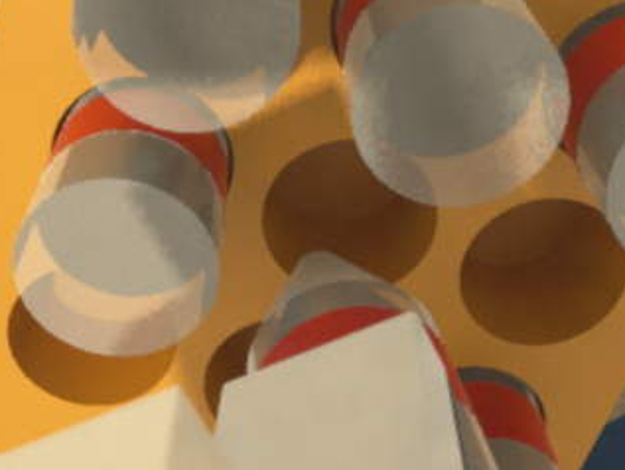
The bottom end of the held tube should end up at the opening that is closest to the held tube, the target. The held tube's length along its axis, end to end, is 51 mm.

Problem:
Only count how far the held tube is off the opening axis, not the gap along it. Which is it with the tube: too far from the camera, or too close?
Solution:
Too far from the camera, 2.0 mm.

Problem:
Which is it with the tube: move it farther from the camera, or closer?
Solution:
Move it closer to the camera, 2.0 mm.

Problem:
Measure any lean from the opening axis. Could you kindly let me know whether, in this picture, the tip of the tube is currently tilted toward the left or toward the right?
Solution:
The tip is tilted toward the left.

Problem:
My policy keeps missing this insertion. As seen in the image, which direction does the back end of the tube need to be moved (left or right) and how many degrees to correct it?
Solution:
Left, 6 degrees

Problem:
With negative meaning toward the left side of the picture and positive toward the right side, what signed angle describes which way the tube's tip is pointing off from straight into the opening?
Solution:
-6°

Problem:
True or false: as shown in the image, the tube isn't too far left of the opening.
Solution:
False

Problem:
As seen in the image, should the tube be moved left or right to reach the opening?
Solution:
Right

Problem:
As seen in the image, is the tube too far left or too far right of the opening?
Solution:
Too far left

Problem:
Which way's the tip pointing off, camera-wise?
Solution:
Toward the camera.
